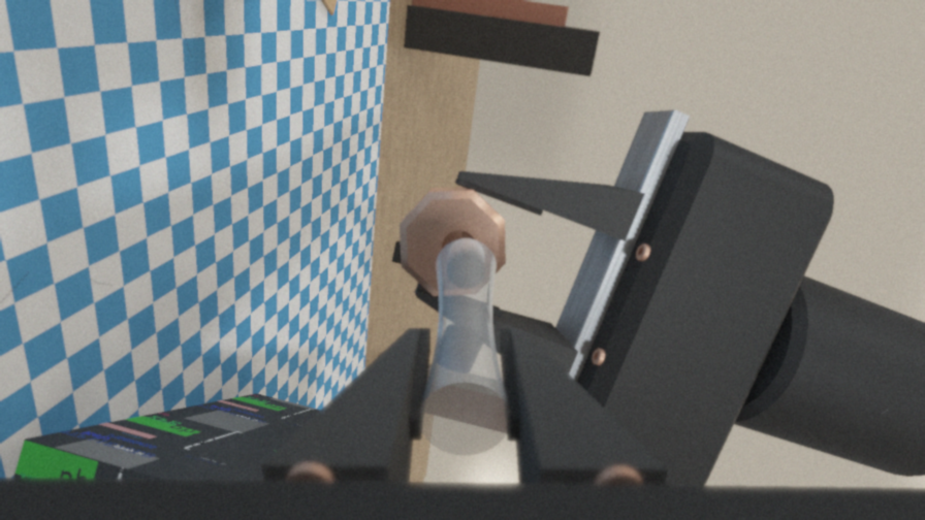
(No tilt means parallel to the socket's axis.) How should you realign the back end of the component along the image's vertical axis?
Tilt it up
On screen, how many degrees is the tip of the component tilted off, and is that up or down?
16°, up
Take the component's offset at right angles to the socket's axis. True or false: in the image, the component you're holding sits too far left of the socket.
False
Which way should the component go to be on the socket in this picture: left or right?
left
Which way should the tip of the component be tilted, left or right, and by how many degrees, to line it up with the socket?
Left, 2 degrees
